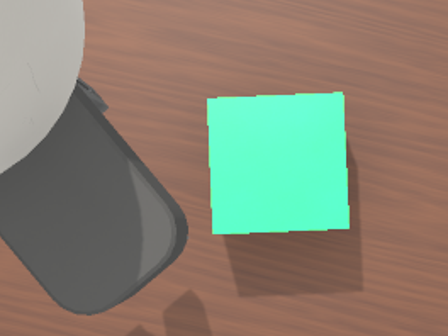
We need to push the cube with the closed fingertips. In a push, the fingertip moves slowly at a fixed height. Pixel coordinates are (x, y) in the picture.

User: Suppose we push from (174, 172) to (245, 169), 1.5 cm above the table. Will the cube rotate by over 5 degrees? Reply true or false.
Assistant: false
